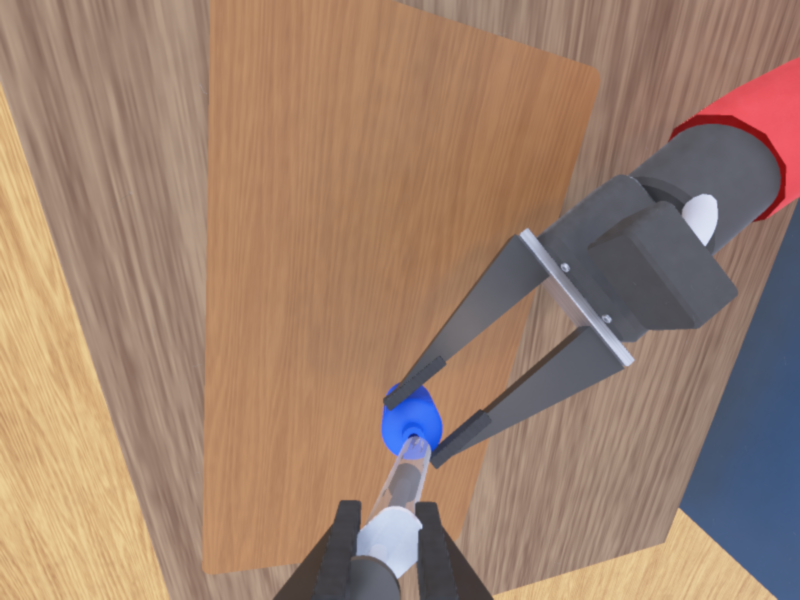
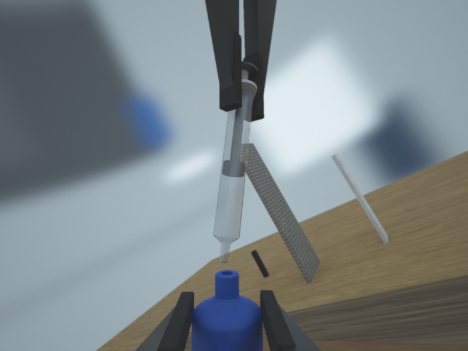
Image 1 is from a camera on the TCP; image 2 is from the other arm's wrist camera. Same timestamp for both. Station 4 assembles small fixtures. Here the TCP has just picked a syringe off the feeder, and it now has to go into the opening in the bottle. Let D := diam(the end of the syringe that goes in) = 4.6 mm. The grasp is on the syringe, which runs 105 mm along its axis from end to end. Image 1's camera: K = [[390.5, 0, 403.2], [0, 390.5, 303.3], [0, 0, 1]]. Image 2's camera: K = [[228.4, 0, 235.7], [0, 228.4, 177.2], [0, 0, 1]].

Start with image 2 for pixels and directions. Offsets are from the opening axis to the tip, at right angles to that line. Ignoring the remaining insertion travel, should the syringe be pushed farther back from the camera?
Yes.
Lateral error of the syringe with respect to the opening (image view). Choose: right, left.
Left
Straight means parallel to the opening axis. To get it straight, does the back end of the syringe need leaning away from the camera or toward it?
Toward the camera
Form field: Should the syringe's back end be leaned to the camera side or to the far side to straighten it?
The back end should be leaned 8° to the camera side.
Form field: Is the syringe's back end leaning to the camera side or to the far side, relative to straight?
The back end leans 8° to the far side.
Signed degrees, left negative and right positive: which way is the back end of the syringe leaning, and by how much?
+7°
